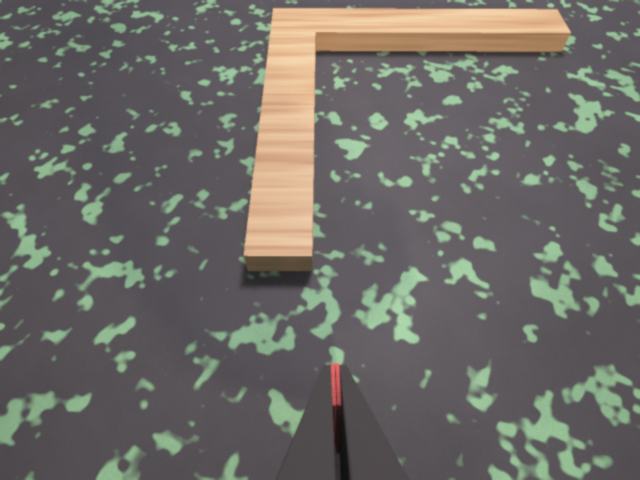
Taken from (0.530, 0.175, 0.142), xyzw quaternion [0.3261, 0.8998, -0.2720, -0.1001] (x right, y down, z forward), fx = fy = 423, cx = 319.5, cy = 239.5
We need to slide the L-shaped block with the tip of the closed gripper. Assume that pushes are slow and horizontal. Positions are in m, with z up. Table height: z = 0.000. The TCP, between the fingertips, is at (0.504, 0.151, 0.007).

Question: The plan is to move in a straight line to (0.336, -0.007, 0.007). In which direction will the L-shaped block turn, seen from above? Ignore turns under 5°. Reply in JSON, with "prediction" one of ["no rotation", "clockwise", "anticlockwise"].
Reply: {"prediction": "no rotation"}

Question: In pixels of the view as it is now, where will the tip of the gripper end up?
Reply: (372, 3)

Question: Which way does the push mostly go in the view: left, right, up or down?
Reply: up

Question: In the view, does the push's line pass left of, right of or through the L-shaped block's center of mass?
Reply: Through it

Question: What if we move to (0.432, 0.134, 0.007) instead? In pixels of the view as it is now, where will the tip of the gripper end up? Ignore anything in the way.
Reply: (445, 232)

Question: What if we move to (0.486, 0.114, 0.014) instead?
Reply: (306, 265)
